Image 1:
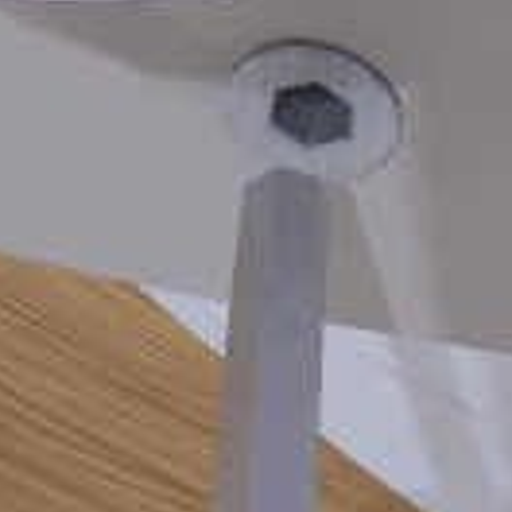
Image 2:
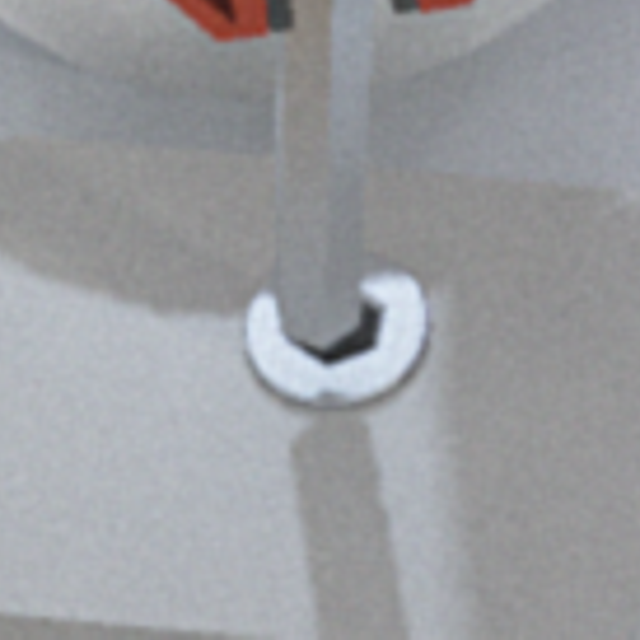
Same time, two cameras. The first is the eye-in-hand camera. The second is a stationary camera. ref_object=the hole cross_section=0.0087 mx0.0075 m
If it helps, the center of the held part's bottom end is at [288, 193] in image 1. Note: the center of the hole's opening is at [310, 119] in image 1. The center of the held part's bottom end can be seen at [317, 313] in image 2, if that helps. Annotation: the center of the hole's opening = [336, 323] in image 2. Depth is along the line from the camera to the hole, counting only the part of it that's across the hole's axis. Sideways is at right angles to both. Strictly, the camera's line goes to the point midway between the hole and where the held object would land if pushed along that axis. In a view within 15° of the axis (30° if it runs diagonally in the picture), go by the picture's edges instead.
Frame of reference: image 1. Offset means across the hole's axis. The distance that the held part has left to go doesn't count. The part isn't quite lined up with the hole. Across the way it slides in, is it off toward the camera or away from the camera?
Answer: away
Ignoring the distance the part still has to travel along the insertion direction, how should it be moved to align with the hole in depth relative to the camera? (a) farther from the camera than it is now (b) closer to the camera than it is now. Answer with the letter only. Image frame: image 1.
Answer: b
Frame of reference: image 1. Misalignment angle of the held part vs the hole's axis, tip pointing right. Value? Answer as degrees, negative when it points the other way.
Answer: -5
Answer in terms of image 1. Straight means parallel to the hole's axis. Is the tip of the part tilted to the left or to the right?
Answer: The tip is tilted to the left.
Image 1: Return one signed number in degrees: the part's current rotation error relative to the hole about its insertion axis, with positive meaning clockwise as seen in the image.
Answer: -18
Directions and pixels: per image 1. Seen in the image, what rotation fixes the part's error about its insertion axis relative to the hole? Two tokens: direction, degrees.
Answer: clockwise 18
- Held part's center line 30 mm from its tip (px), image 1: [266, 470]
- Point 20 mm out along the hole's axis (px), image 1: [274, 281]
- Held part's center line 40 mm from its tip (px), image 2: [324, 44]
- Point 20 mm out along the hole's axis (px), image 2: [321, 195]
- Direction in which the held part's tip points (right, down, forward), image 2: [-0.12, 0.70, 0.70]
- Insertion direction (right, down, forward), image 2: [-0.04, 0.71, 0.70]
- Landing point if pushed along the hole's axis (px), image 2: [322, 354]
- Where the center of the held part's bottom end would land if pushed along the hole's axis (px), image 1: [299, 143]
